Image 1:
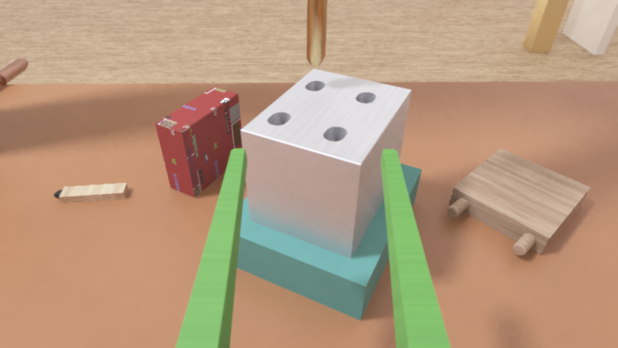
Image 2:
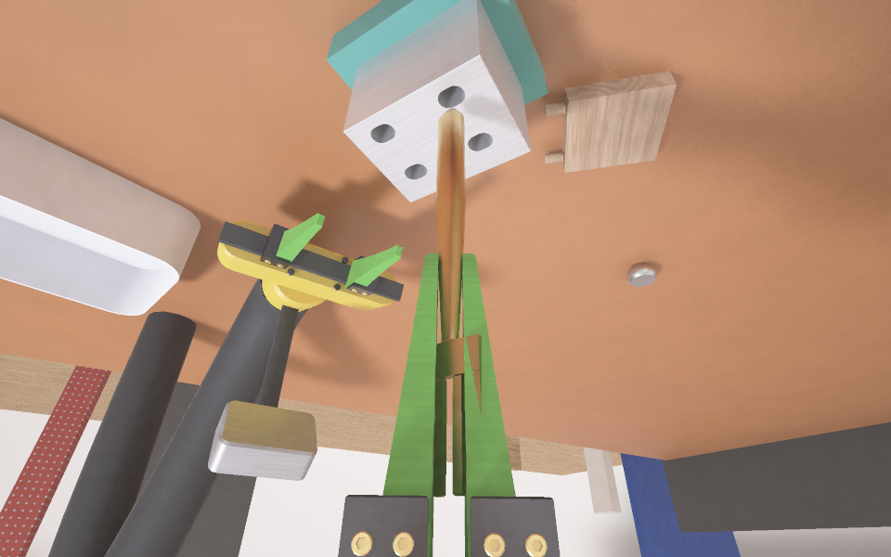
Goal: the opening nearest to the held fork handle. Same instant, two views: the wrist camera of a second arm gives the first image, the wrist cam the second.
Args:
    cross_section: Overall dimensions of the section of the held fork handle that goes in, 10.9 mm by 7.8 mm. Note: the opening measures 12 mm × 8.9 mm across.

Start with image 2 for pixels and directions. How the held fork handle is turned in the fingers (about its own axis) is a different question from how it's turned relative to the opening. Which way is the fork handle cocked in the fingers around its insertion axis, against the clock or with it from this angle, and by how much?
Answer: Against the clock, 30°
